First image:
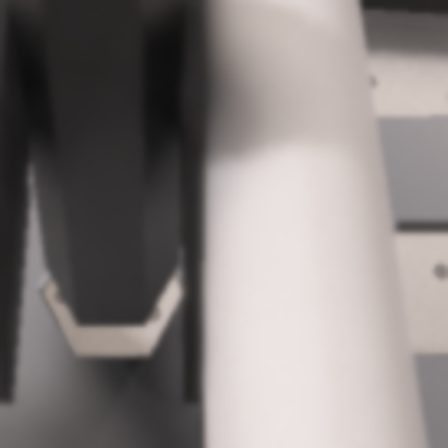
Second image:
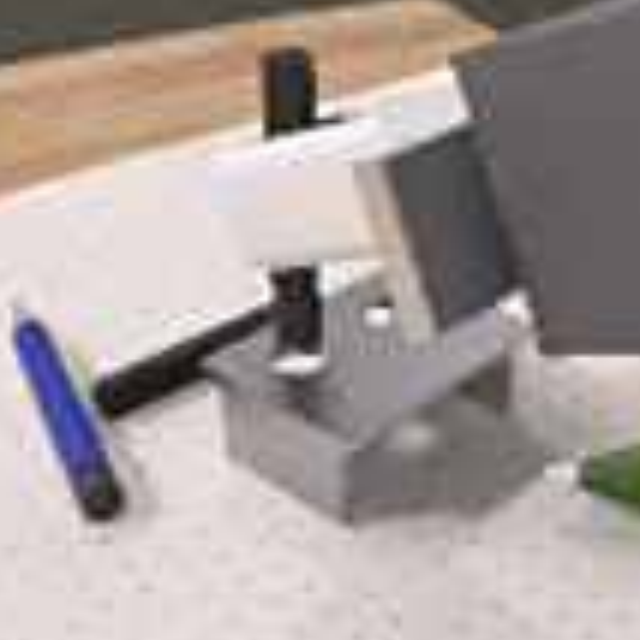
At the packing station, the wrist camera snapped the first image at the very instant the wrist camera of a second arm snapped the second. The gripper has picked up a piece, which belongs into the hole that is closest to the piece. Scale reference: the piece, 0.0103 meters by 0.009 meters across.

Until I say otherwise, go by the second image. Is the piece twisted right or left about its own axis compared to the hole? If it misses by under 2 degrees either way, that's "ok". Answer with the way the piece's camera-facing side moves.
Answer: ok

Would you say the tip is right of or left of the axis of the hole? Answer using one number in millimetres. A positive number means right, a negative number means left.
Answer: 0

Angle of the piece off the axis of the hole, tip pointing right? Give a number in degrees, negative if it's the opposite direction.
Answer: 0

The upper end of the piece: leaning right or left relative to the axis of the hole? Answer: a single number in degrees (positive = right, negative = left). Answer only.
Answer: 0
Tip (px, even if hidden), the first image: (112, 267)
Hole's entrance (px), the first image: (113, 286)
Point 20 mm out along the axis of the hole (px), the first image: (106, 193)
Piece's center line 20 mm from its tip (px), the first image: (106, 169)
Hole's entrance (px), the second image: (298, 357)
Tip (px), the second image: (297, 339)
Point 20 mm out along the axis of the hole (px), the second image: (295, 272)
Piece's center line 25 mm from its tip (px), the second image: (293, 229)
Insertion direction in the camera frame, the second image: [0.03, 0.82, 0.57]
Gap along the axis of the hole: 4 mm
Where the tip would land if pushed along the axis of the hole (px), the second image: (298, 357)
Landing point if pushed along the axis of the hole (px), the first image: (113, 285)

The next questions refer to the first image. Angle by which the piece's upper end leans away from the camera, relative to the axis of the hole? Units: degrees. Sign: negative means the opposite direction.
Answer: 0
